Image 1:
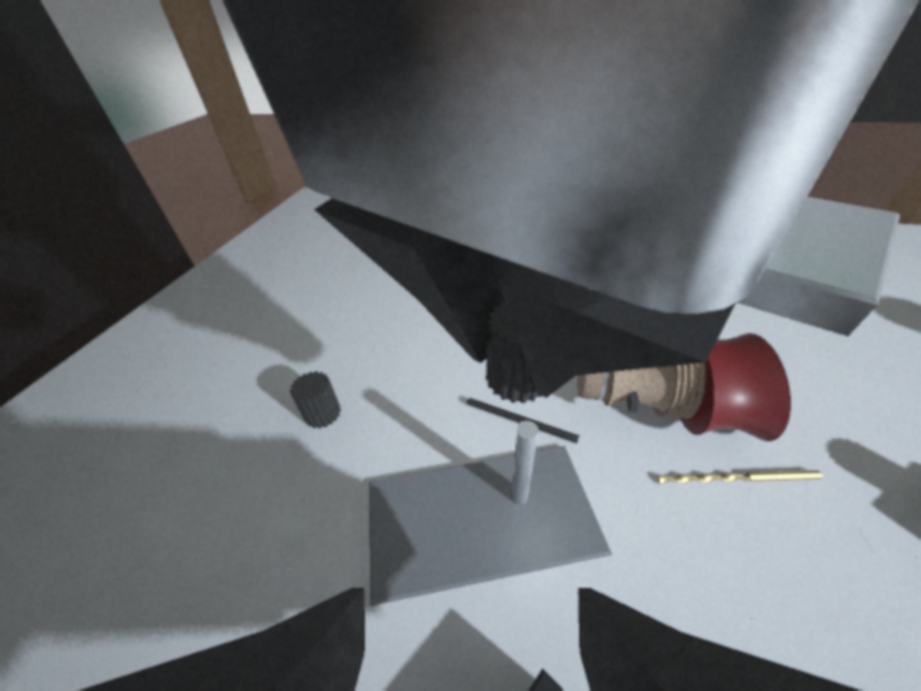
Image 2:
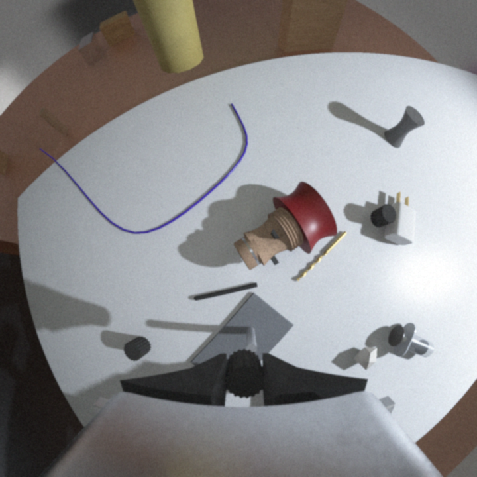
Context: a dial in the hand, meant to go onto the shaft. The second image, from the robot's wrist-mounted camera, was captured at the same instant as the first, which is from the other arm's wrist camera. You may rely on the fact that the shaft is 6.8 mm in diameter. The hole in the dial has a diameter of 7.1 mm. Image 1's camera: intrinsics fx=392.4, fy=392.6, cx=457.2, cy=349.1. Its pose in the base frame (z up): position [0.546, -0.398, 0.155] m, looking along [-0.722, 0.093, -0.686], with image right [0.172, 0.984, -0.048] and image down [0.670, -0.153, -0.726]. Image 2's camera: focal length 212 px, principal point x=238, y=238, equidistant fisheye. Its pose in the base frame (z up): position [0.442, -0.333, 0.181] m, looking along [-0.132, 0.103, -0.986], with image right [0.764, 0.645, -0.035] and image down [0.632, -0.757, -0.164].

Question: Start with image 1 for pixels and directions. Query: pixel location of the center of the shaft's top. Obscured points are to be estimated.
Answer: x=527, y=429

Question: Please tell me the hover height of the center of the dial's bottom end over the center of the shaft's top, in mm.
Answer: 22

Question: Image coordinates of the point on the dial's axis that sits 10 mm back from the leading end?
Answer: x=520, y=354

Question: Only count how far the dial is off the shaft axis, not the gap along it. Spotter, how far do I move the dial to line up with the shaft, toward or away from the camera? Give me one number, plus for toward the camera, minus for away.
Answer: +1 mm

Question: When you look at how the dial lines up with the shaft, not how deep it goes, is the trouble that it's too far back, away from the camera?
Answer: Yes

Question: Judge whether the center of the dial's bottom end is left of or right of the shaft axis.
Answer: left

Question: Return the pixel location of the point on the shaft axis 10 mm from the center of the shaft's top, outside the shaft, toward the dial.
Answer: x=530, y=410

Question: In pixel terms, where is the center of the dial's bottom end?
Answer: x=517, y=378

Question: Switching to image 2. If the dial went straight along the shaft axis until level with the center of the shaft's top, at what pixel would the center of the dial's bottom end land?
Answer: x=244, y=350

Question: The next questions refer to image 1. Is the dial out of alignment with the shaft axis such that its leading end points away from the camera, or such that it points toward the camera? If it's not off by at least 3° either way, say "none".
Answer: none

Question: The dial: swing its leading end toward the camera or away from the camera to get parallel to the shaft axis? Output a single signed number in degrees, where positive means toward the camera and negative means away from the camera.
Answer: 1

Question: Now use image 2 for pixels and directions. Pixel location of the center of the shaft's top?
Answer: x=251, y=348

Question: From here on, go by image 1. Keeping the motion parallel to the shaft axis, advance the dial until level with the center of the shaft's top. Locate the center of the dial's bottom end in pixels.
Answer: x=513, y=424

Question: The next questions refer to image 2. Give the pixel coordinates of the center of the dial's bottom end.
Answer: x=243, y=363

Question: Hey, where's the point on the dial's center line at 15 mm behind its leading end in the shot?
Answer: x=244, y=376

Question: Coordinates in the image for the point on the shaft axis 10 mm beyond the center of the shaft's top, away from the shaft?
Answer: x=252, y=354

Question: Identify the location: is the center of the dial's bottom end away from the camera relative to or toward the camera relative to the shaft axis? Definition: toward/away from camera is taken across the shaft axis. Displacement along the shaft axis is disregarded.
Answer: away
